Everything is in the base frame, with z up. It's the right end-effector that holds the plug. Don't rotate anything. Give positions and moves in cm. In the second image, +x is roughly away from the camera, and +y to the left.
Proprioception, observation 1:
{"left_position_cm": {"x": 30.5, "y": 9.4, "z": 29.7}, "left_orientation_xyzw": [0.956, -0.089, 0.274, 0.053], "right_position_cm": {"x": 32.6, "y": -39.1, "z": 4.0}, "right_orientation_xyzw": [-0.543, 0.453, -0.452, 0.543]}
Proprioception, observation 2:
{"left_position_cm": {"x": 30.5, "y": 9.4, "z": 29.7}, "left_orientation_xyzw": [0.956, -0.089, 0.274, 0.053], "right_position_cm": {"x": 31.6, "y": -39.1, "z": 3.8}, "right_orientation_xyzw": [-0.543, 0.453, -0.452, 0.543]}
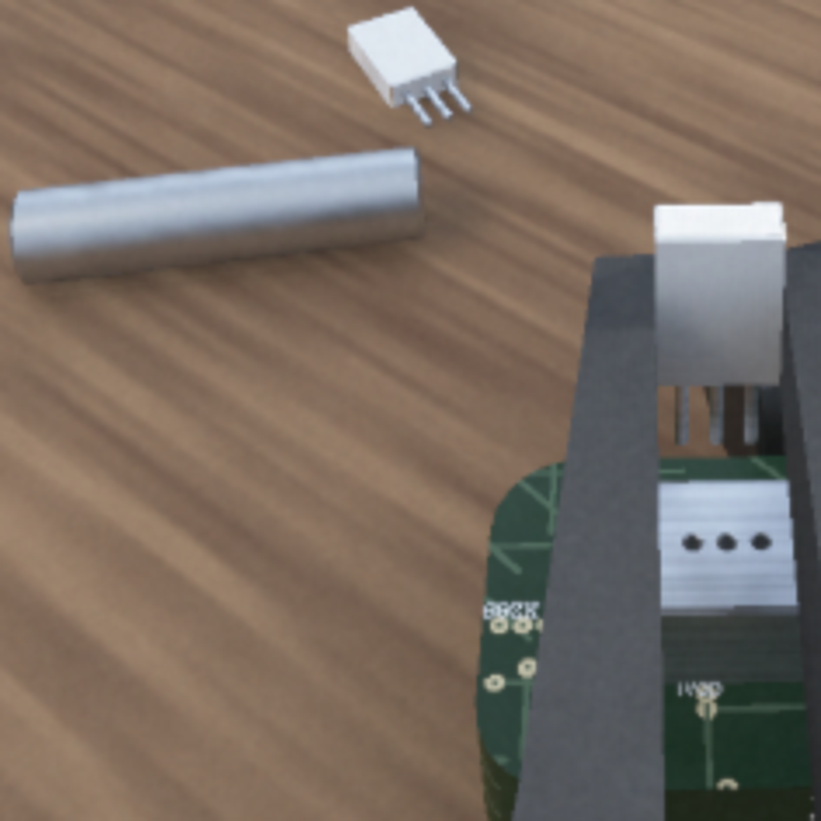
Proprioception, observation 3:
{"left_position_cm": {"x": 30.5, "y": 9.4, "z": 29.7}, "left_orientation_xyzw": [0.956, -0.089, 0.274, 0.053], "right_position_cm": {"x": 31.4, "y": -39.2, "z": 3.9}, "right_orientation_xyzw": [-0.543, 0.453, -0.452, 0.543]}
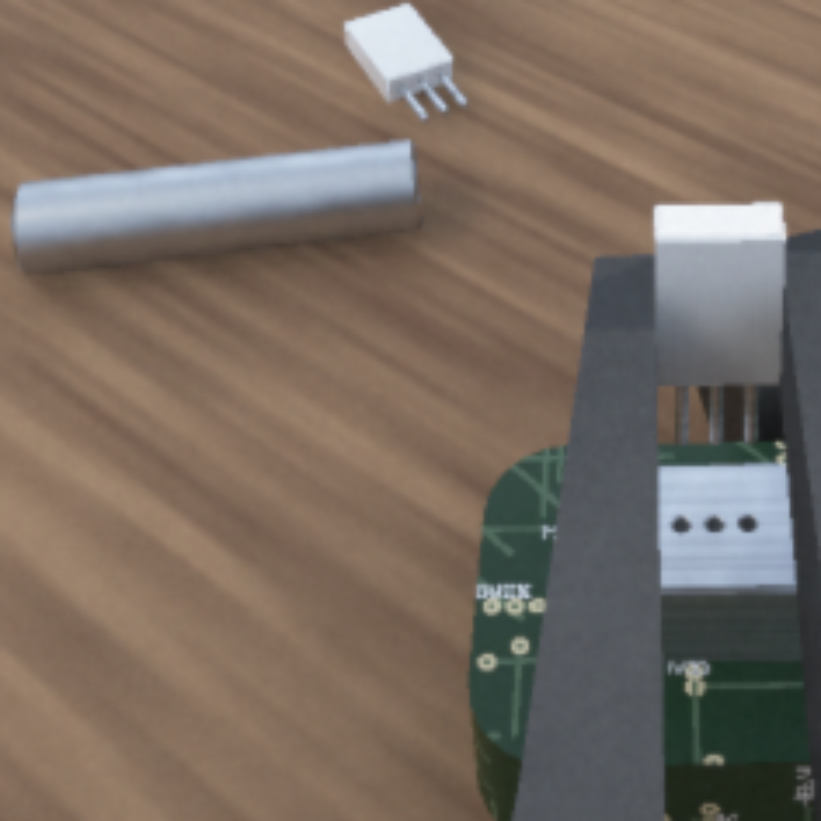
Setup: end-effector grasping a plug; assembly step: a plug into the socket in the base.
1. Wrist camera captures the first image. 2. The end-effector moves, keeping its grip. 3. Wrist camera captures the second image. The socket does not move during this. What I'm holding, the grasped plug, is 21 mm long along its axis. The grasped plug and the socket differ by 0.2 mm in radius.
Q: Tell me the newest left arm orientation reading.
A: [0.956, -0.089, 0.274, 0.053]
